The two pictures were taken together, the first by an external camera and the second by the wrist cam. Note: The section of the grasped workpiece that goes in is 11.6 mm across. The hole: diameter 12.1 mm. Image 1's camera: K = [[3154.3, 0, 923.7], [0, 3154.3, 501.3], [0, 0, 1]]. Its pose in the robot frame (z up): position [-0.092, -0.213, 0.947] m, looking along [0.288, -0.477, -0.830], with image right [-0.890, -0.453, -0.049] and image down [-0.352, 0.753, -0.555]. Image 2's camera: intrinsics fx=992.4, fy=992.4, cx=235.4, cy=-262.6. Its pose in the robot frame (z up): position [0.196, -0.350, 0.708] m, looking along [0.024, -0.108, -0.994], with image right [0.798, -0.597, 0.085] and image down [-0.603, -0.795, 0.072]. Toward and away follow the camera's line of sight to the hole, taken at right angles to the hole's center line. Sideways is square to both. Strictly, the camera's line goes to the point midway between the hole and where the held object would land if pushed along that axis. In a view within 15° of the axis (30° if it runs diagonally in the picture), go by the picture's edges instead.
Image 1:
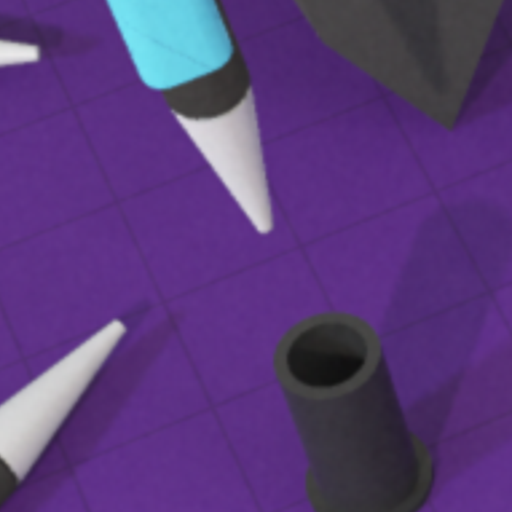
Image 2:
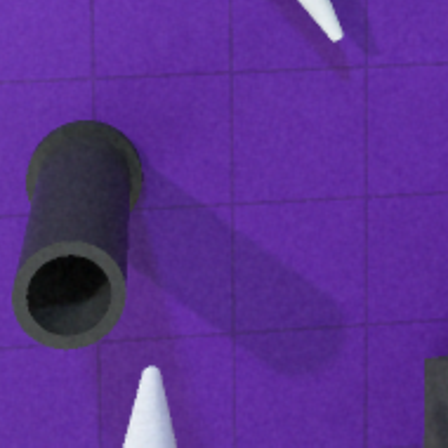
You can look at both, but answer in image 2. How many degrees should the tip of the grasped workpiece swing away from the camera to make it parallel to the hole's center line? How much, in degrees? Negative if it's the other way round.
-2

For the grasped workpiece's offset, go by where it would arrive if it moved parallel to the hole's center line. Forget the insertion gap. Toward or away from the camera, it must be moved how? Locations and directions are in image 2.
Away from the camera

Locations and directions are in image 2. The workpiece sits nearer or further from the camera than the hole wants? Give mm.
Nearer, 2.1 mm.
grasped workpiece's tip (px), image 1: (265, 225)
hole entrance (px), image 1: (327, 355)
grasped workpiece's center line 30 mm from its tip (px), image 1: (211, 95)
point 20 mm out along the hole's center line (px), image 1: (298, 273)
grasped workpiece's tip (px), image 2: (151, 375)
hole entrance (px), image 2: (69, 295)
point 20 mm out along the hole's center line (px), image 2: (55, 397)
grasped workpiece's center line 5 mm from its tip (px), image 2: (150, 403)
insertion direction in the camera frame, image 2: [-0.08, -0.07, 0.99]
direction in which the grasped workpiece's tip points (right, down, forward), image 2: [-0.07, -0.04, 1.00]
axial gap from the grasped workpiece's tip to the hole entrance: 18.8 mm
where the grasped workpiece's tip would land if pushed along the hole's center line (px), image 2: (151, 283)
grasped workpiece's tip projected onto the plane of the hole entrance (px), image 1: (292, 303)

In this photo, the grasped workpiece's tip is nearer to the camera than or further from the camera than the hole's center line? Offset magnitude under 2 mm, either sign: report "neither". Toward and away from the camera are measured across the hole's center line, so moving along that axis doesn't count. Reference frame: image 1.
further

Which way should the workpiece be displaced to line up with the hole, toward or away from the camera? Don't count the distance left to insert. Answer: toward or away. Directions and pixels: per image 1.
toward
